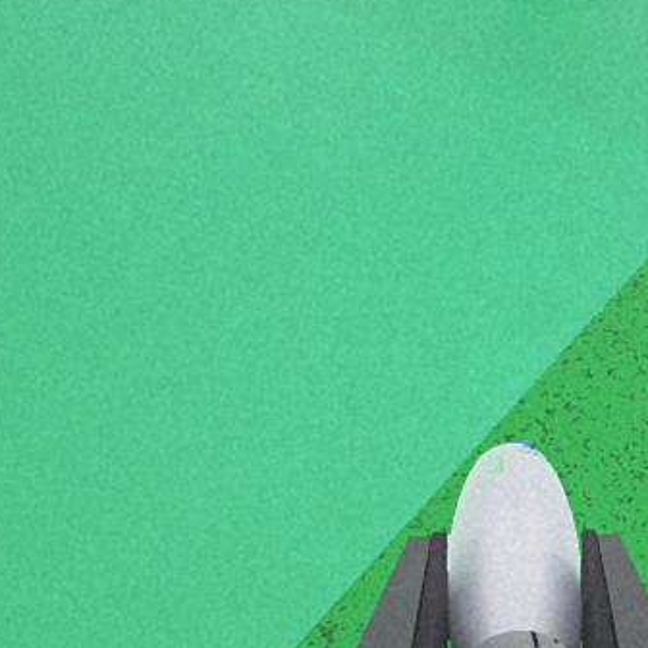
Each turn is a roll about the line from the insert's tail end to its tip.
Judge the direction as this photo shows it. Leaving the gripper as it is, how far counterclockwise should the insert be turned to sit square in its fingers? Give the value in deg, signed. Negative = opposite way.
-14
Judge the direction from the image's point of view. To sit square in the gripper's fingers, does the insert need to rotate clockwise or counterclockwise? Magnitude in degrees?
14 degrees clockwise
